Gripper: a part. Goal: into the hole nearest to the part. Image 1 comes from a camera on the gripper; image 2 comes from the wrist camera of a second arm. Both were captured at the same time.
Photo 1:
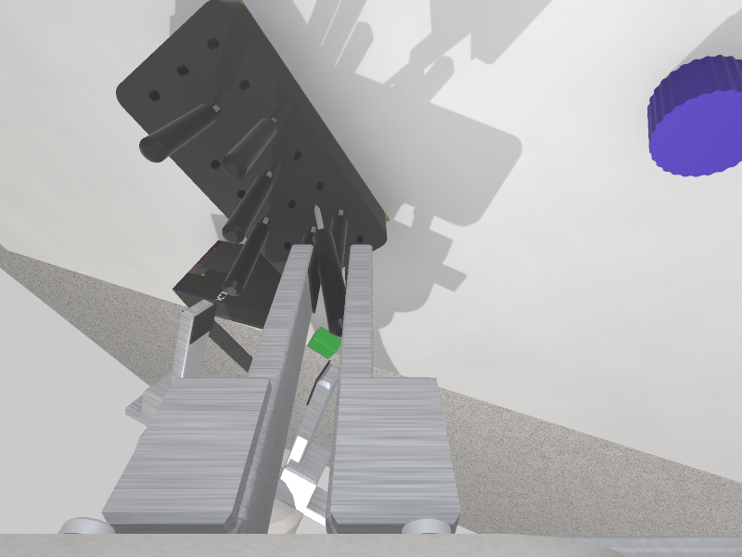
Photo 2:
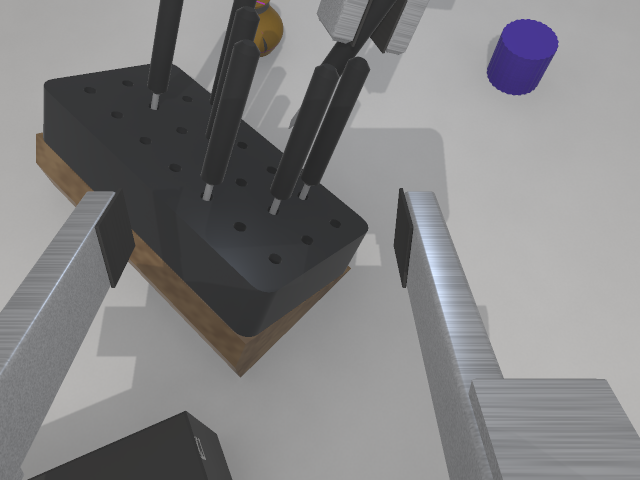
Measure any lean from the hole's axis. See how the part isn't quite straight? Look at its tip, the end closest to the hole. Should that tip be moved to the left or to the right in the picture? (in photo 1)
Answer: Right
